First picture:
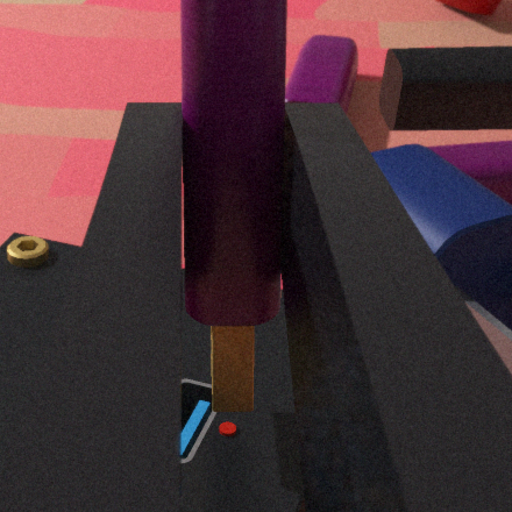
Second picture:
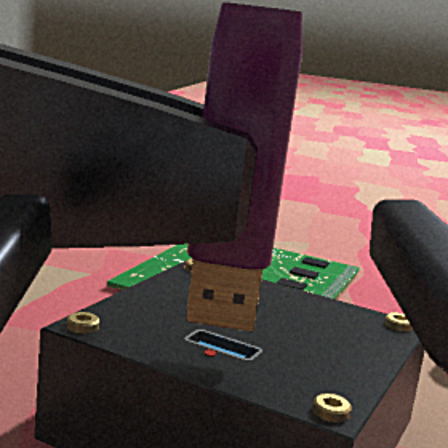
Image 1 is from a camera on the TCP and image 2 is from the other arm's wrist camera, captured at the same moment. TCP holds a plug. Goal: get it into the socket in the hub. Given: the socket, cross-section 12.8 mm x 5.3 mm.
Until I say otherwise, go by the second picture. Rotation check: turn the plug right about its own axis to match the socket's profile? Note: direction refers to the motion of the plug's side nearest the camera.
no
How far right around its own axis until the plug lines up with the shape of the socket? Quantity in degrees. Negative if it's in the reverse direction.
-21
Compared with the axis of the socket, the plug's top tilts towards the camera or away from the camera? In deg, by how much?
away, 1 degree
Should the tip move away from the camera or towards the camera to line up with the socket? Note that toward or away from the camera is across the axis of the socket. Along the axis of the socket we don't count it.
away
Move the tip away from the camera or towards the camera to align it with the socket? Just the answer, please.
away
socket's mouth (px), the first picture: [184, 419]
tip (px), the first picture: [231, 378]
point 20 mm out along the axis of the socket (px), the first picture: [184, 274]
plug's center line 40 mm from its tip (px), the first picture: [232, 55]
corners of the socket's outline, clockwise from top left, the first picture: [182, 381], [223, 391], [185, 460], [142, 449]
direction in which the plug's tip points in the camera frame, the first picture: [0.01, 0.92, 0.38]
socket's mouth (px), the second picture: [223, 344]
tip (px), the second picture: [220, 322]
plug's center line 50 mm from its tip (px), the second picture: [259, 31]
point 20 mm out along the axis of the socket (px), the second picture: [236, 241]
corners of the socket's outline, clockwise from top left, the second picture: [186, 339], [200, 330], [260, 349], [248, 359]
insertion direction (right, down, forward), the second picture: [-0.11, 0.96, 0.27]
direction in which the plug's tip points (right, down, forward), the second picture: [-0.12, 0.96, 0.25]
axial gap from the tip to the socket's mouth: 6.5 mm
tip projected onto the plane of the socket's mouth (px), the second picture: [216, 356]
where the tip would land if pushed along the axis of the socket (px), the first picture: [230, 423]
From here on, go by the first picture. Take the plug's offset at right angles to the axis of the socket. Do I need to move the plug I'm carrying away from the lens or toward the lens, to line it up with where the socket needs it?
I need to move it away from the lens.
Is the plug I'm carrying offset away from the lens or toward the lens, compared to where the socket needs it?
It's offset toward the lens.
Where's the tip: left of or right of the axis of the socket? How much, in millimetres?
right, 5.4 mm
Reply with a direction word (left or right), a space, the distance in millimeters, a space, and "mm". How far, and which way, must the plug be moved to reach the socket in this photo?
left 5.4 mm
